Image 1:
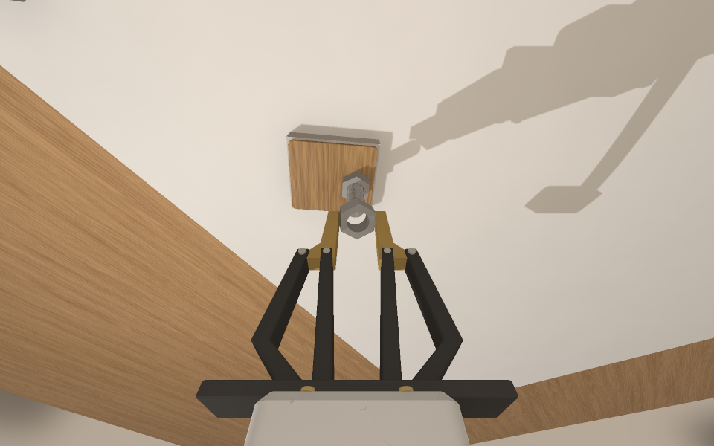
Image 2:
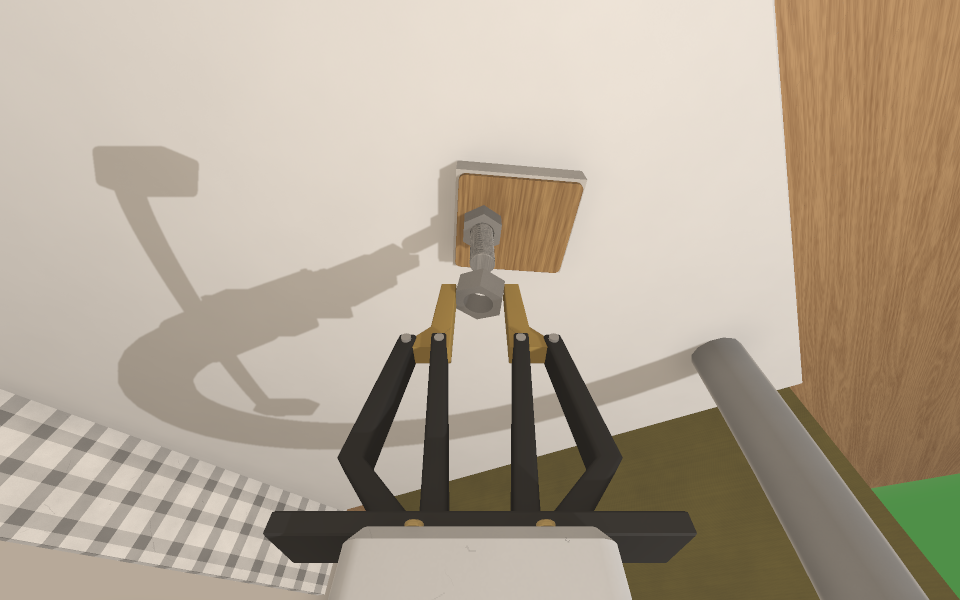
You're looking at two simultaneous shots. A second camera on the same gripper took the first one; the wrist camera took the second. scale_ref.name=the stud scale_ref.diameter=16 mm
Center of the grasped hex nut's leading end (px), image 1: (355, 214)
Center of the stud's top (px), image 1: (355, 210)
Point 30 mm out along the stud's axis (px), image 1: (355, 230)
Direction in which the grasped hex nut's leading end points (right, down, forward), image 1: [-0.15, -0.44, 0.89]
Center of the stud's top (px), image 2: (482, 264)
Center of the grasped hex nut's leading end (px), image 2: (481, 285)
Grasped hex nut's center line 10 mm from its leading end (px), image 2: (479, 298)
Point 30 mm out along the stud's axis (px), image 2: (482, 296)
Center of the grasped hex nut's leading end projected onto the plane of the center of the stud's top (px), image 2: (481, 270)
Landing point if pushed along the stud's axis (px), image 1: (355, 205)
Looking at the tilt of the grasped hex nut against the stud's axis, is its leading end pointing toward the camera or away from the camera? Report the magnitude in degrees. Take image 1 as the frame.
Away, 8°
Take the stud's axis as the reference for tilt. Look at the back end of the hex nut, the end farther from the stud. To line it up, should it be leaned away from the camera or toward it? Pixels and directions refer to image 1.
Away
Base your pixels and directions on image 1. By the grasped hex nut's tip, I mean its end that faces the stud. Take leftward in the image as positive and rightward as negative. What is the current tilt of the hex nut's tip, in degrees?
9°
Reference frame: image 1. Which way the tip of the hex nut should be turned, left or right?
It should be turned to the right.
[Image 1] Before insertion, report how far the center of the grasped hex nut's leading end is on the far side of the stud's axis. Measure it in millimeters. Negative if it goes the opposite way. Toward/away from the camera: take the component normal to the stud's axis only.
-4.8
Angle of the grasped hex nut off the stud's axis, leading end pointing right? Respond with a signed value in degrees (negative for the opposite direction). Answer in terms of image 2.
9
